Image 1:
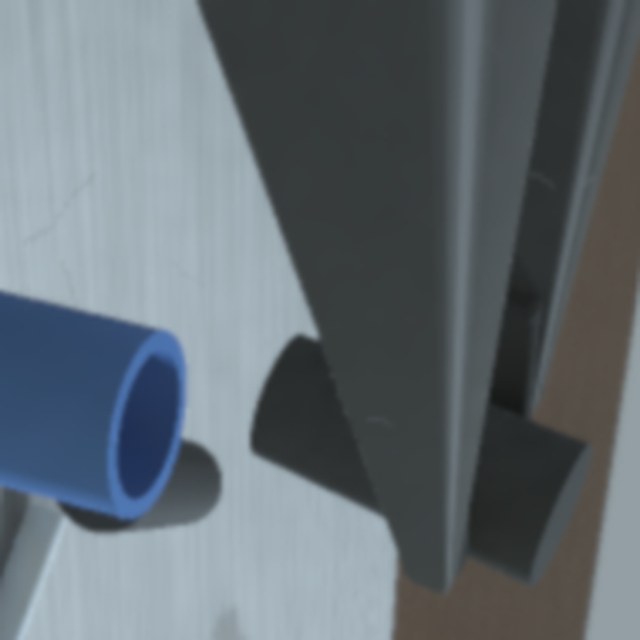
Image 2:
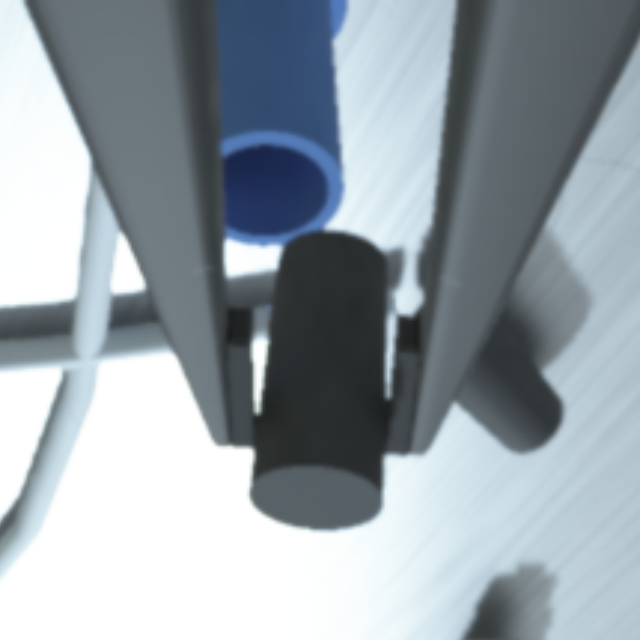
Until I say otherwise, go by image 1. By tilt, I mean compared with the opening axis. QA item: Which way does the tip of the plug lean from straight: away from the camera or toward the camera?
The tip leans 2° toward the camera.

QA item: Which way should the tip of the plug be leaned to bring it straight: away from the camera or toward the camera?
The tip should be leaned 2° away from the camera.

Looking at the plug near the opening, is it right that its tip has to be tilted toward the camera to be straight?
No

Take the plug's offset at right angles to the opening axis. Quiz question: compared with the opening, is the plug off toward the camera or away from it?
Away from it

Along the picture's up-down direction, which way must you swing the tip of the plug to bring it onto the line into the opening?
Downward

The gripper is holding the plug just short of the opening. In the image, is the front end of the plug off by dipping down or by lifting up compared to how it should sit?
up

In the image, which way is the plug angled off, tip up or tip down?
Tip up

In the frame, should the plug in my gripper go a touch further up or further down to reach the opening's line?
down
